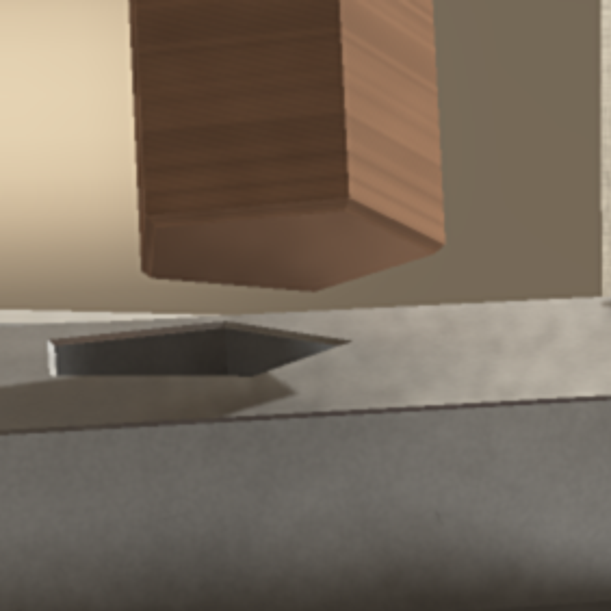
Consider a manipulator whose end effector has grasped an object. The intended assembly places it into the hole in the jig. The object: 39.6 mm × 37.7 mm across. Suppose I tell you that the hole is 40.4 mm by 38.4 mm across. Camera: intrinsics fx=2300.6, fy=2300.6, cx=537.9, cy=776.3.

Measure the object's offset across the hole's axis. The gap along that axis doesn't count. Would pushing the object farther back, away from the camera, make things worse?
No

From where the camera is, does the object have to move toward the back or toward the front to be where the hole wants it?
back

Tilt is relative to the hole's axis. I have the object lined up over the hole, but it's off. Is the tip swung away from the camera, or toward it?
Toward the camera.

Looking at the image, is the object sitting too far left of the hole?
No

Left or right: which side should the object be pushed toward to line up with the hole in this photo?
left
